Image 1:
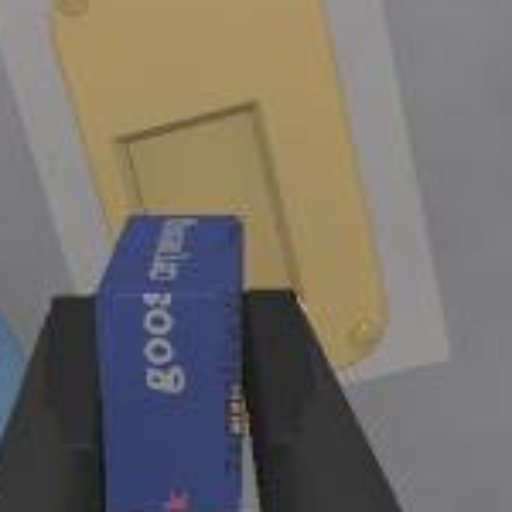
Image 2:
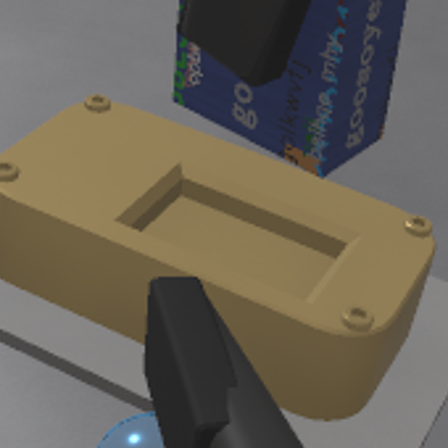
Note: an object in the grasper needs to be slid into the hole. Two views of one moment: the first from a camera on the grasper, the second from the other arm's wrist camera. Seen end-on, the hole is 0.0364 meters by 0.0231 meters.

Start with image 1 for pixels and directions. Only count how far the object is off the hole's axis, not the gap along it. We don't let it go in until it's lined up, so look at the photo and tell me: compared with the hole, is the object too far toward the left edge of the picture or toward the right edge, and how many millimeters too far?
Toward the left edge, 5.3 mm
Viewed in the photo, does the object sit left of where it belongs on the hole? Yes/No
Yes
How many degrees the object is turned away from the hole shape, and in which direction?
13° clockwise
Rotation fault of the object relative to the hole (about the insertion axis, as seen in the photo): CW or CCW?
CW
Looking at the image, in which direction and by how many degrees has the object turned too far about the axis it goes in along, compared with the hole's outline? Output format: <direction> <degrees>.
clockwise 13
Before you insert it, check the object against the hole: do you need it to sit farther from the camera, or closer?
Closer
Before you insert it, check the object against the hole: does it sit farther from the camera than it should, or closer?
Farther
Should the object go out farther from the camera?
No
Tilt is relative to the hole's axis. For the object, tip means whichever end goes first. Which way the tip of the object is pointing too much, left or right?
It points too much to the right.
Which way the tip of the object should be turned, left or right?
It should be turned to the left.
